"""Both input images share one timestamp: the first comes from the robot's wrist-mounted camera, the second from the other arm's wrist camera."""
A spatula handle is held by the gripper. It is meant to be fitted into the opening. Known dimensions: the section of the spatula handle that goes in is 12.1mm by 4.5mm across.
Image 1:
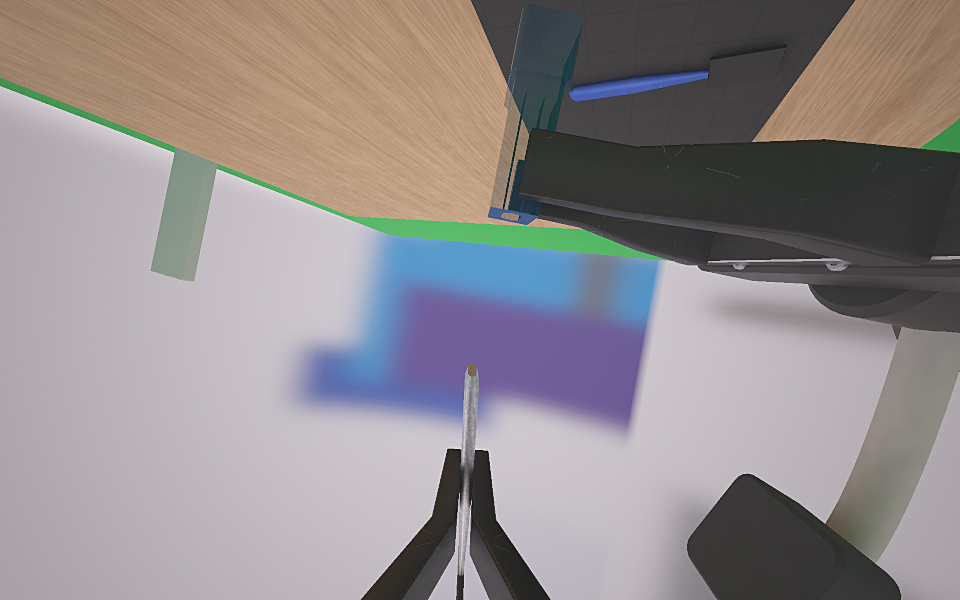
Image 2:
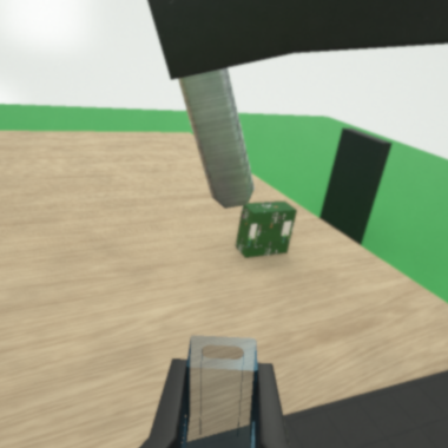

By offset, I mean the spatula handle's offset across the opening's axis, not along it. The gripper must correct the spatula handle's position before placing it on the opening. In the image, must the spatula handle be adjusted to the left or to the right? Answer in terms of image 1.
To the right
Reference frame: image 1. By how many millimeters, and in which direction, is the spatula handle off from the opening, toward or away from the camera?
2 mm toward the camera
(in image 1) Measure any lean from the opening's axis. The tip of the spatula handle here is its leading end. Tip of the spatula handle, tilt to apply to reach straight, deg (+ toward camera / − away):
-15.5°
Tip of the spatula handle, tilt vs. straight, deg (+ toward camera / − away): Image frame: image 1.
15.5°
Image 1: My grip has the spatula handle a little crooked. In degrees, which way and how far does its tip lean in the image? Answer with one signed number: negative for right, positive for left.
6.5°
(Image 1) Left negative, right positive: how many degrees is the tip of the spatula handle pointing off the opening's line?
-6.5°
